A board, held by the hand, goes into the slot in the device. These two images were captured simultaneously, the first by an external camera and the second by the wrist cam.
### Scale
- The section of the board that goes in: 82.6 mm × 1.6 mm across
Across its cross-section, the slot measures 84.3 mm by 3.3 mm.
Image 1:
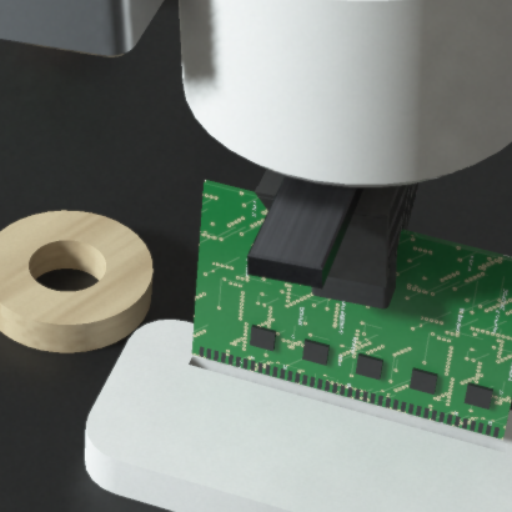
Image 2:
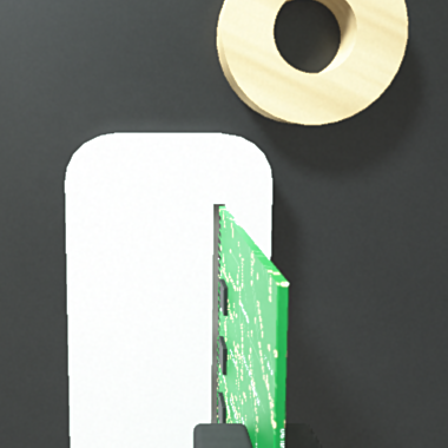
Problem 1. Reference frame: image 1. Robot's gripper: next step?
It's lined up and straight, so push it straight in.
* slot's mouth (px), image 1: (345, 403)
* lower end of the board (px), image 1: (345, 394)
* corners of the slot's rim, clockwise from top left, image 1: (193, 356), (506, 443), (504, 452), (189, 364)
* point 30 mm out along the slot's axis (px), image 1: (358, 317)
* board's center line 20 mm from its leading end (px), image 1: (352, 337)
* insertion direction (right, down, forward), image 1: [-0.06, 0.81, 0.58]
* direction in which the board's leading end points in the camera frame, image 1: [-0.06, 0.81, 0.58]
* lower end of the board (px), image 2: (220, 362)
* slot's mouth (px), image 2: (217, 359)
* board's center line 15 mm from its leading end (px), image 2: (229, 395)
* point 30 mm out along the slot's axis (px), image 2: (236, 433)
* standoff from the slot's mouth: 2.5 mm
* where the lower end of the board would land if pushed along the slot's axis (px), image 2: (219, 357)
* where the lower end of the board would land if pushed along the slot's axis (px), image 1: (344, 401)
